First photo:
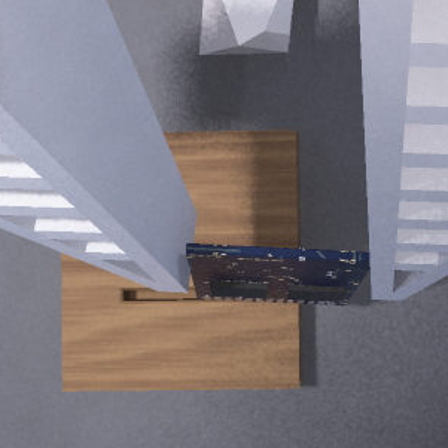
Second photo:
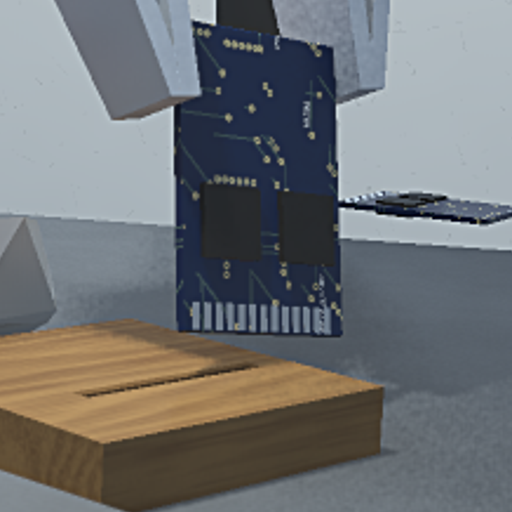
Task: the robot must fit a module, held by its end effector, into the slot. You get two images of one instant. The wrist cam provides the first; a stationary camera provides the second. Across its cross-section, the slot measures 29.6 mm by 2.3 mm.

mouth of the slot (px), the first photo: [195, 295]
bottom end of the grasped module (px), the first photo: [272, 298]
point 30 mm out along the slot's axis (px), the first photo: [161, 308]
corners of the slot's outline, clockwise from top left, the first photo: [121, 290], [268, 288], [268, 299], [121, 301]
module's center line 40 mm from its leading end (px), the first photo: [280, 255]
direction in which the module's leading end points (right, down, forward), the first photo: [-0.11, 0.27, 0.96]
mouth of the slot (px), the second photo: [171, 378]
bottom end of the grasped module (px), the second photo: [262, 334]
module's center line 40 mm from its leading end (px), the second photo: [256, 49]
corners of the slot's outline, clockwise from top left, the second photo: [76, 392], [246, 363], [258, 366], [88, 396]
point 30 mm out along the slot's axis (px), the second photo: [181, 152]
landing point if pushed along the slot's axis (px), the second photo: [261, 364]
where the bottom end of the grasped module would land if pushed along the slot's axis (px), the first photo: [274, 296]
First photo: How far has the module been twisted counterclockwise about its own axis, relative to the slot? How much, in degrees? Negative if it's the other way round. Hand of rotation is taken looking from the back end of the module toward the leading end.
-3
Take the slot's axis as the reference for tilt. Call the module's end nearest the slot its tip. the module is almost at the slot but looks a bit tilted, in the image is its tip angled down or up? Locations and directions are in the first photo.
its tip is angled down.
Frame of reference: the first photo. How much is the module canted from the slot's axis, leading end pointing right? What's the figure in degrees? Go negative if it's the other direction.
-8
